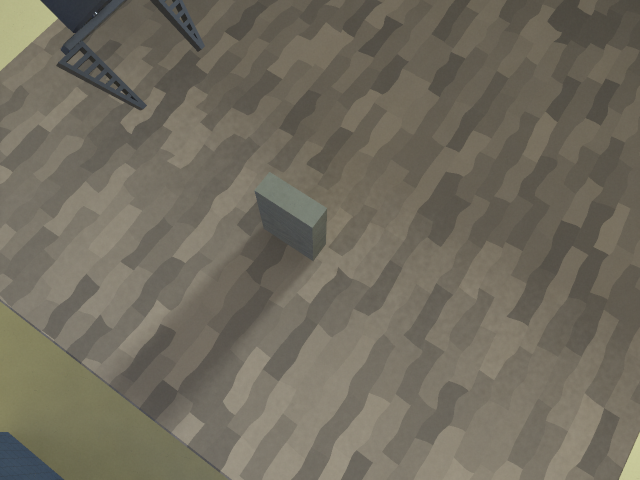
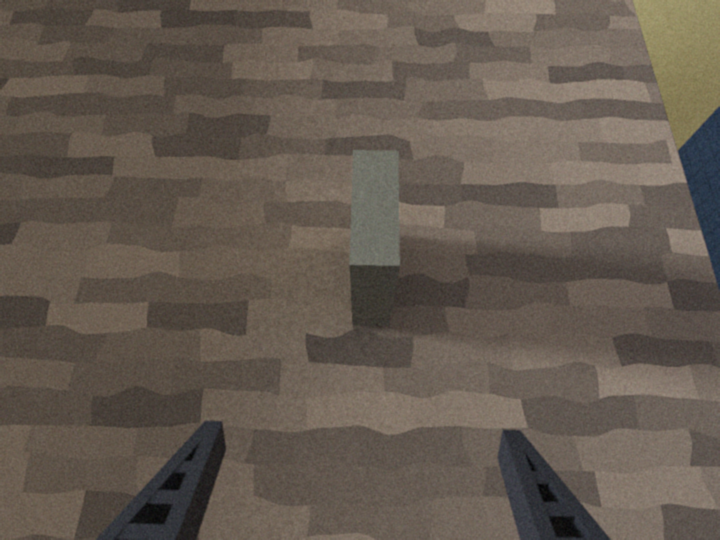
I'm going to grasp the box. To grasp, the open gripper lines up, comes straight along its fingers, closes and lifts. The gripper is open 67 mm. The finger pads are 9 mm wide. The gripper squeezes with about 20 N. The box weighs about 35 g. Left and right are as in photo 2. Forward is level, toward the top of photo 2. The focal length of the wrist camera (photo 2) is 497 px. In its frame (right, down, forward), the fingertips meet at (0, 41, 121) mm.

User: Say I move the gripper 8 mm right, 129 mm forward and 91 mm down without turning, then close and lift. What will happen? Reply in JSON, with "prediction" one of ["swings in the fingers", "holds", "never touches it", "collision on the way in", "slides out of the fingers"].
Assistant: {"prediction": "holds"}

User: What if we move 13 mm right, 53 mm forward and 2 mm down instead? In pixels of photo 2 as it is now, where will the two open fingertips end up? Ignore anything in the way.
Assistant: (290, 246) and (522, 251)

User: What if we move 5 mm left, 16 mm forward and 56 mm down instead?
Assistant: (255, 404) and (440, 409)

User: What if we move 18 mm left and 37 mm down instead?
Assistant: (195, 447) and (409, 453)

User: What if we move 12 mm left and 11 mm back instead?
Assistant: (168, 485) and (454, 494)
